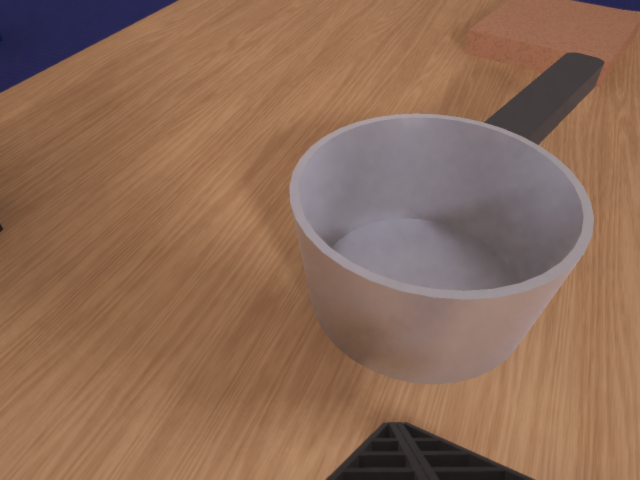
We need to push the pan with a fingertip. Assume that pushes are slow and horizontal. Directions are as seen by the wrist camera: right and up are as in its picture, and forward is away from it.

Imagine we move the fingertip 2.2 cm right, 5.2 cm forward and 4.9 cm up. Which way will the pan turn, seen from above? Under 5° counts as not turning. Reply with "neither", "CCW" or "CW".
neither
